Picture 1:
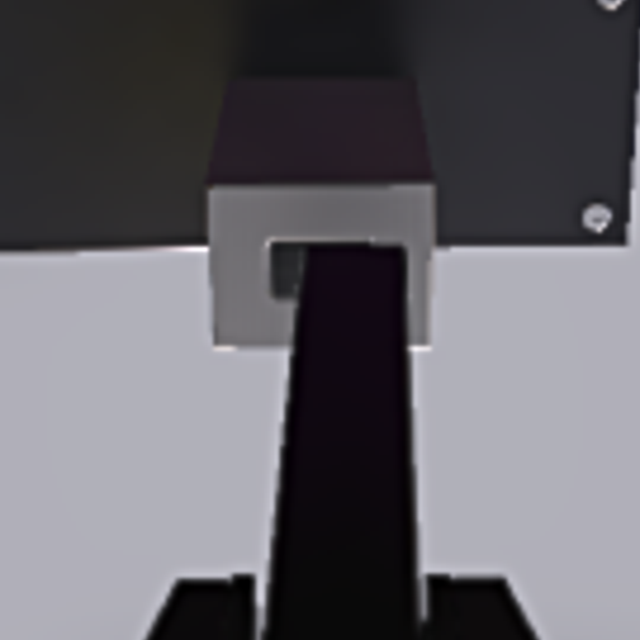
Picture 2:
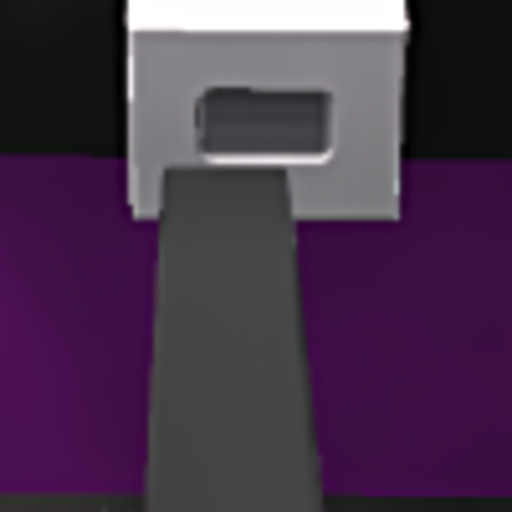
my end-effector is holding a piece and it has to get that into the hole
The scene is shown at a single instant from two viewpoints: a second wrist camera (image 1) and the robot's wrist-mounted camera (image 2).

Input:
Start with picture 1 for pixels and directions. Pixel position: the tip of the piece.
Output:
(354, 269)

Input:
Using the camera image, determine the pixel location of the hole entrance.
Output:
(320, 268)

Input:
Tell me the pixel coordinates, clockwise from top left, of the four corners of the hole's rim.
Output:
(266, 241), (374, 239), (374, 296), (268, 297)

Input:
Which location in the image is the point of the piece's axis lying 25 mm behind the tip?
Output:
(351, 364)

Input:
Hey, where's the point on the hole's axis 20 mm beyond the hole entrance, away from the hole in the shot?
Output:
(320, 332)

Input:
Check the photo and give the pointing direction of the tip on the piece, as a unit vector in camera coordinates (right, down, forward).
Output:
[0.03, -0.48, 0.88]

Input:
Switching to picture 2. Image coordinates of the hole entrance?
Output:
(265, 126)

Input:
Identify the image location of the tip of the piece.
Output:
(225, 196)

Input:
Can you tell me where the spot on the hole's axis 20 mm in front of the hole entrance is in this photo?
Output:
(267, 218)

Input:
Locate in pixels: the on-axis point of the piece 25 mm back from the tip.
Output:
(228, 320)

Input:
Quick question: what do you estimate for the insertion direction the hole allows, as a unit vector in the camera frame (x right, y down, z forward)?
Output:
[-0.01, -0.44, 0.90]

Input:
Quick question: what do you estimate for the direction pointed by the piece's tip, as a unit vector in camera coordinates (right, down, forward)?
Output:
[-0.04, -0.40, 0.91]

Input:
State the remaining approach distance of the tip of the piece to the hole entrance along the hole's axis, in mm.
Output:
9.2 mm

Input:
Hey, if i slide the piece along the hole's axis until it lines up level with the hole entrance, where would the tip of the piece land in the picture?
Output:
(226, 155)

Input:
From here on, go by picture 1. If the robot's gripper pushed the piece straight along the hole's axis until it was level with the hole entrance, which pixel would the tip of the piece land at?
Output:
(353, 242)

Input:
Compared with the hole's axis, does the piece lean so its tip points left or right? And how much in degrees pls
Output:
right, 1.5 deg

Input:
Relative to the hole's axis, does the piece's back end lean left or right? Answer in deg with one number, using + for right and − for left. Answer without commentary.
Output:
-1.5

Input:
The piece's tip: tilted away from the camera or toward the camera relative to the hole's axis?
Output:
toward

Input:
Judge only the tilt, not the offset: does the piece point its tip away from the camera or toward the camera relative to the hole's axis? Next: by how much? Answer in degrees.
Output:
toward, 2.2 deg

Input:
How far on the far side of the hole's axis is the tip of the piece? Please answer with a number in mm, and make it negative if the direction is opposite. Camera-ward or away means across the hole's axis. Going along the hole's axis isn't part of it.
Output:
-3.5

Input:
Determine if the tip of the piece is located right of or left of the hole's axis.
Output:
right

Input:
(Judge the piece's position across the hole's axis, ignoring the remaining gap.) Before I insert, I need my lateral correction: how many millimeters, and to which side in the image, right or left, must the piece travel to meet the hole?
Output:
4.1 mm, left

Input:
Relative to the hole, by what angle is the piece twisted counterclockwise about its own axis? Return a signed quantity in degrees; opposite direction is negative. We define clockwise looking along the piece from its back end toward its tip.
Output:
0.0

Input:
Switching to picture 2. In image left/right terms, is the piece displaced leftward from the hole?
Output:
Yes
